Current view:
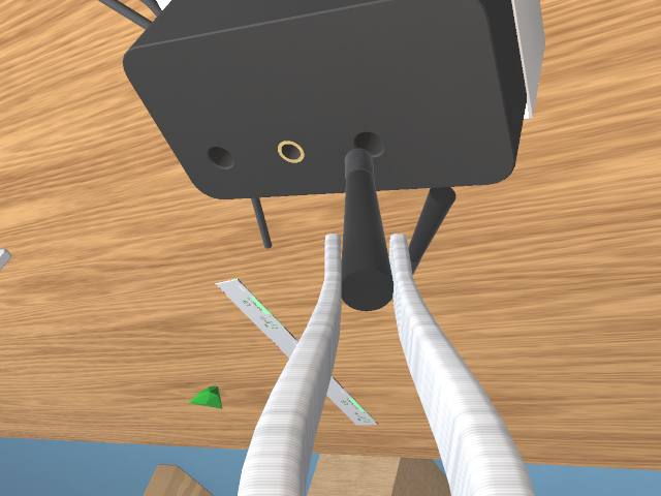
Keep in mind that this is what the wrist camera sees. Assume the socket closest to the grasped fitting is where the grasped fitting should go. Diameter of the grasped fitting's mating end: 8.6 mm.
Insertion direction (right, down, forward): [0.29, -0.73, 0.62]
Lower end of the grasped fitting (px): (358, 157)
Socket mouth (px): (369, 144)
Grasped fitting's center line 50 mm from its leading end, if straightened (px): (308, 280)
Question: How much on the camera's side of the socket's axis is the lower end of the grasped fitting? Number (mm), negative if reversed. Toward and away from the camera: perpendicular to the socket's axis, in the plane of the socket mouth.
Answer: -5
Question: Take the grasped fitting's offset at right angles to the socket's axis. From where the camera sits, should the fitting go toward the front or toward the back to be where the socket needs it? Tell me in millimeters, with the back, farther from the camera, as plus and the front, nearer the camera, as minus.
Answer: -5 mm
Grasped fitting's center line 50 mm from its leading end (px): (364, 255)
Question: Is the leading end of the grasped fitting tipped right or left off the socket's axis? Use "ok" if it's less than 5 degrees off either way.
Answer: Left
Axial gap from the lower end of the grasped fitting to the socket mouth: 1 mm
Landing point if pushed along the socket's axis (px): (359, 155)
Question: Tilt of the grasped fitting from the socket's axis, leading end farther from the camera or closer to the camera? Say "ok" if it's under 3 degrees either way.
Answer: Farther
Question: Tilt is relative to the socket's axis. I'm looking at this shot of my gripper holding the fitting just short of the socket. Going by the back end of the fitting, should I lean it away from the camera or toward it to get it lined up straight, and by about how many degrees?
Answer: Away from the camera, 17°
